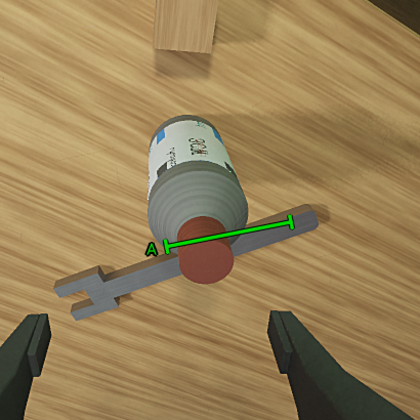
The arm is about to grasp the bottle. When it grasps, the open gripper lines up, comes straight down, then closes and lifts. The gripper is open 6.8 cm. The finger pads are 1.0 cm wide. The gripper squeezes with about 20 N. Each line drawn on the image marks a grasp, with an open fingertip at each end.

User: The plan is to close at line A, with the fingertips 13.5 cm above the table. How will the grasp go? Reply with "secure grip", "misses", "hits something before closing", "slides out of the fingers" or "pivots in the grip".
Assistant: secure grip
